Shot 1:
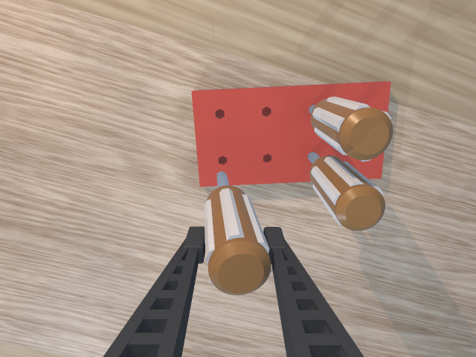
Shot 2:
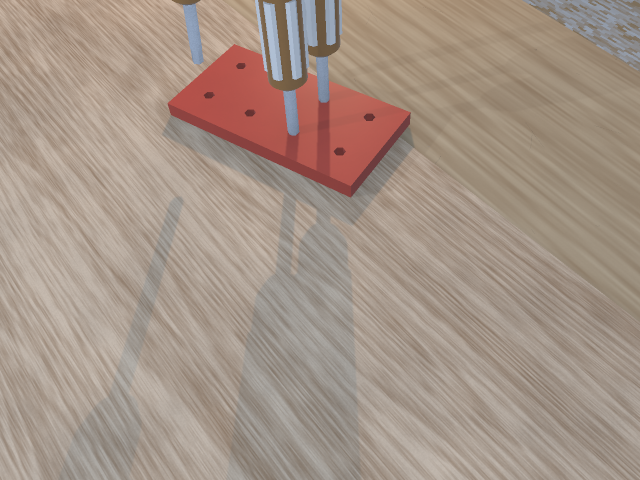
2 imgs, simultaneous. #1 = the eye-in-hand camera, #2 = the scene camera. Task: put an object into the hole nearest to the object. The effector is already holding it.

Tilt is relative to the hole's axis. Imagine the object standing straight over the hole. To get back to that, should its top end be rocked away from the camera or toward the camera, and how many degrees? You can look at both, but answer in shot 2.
Away from the camera, 5 degrees.
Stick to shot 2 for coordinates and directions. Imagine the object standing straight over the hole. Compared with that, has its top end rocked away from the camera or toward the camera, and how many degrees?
Toward the camera, 5 degrees.
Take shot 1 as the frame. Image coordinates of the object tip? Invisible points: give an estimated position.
(221, 175)
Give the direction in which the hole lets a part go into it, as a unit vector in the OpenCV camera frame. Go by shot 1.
[-0.01, -0.31, 0.95]
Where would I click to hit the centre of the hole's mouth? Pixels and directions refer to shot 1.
(222, 160)
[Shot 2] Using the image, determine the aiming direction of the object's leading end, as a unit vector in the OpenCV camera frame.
[-0.02, 0.56, 0.83]
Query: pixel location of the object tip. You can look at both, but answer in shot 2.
(198, 61)
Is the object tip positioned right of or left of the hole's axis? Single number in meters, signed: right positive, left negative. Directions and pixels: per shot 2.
-0.0019
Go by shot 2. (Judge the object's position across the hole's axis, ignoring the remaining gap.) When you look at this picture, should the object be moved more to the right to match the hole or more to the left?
right
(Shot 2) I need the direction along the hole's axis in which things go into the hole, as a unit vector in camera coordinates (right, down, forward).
[0.06, 0.61, 0.79]
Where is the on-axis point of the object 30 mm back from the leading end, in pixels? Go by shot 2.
(191, 18)
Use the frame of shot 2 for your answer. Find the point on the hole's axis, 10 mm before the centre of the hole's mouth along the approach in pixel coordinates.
(206, 82)
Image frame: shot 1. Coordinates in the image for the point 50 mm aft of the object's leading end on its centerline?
(227, 208)
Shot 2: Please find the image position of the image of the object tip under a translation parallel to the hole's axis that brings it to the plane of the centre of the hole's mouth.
(206, 97)
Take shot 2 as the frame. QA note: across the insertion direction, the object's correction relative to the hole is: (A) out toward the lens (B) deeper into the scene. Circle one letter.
B
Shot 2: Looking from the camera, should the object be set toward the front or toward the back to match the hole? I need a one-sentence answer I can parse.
It should be set toward the back.
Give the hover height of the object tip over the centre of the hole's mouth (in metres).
0.0273 m
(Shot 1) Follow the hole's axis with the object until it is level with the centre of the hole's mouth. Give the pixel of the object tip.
(223, 164)
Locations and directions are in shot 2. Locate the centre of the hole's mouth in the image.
(209, 95)
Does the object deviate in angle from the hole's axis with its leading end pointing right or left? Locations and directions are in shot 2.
left
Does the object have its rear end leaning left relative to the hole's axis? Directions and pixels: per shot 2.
no
